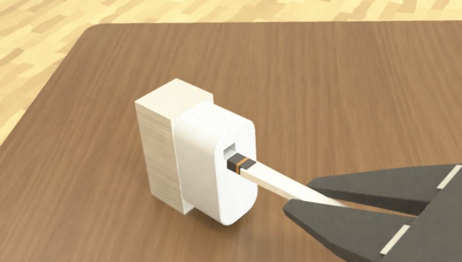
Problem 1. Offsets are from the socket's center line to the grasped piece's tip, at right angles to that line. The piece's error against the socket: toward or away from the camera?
Toward
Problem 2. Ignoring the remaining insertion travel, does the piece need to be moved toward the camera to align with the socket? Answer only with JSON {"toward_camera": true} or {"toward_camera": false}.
{"toward_camera": false}
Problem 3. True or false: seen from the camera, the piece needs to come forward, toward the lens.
False
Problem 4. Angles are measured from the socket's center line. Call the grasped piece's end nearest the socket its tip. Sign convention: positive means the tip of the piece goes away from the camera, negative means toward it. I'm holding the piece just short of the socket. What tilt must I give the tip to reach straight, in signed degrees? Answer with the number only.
2
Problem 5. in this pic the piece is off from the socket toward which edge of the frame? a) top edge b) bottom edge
b
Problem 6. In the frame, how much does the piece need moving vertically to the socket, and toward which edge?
3.8 mm, toward the top edge
